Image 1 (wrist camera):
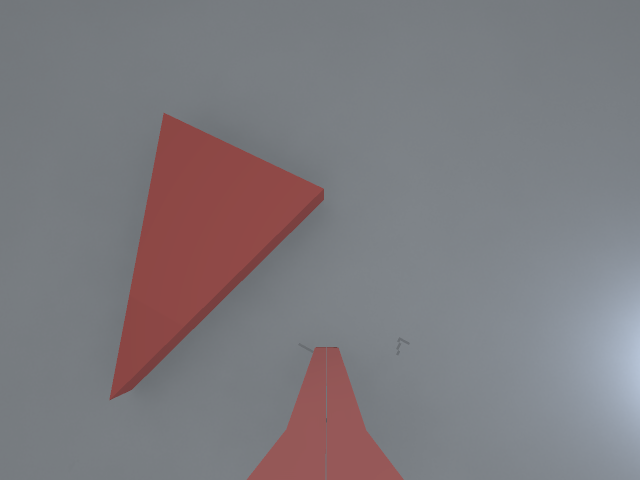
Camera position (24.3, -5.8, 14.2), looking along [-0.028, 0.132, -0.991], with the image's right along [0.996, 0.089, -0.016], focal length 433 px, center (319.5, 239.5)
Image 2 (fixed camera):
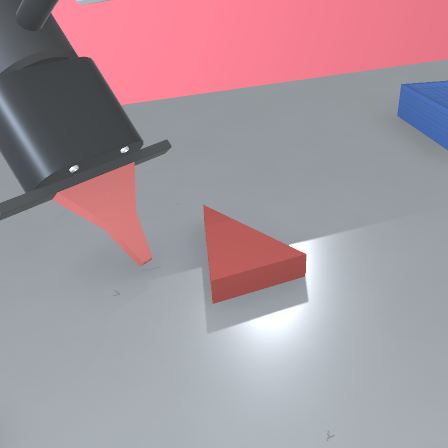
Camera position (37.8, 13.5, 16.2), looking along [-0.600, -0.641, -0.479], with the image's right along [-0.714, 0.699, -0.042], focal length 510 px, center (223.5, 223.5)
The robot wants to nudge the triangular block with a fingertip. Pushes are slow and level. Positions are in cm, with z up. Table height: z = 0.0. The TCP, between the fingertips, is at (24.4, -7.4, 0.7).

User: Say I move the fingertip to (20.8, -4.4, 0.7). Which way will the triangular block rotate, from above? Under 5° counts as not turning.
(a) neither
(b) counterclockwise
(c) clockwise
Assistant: a

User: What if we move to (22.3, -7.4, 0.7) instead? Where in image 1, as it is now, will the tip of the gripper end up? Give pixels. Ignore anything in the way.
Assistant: (256, 345)

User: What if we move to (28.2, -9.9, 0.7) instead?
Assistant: (446, 453)
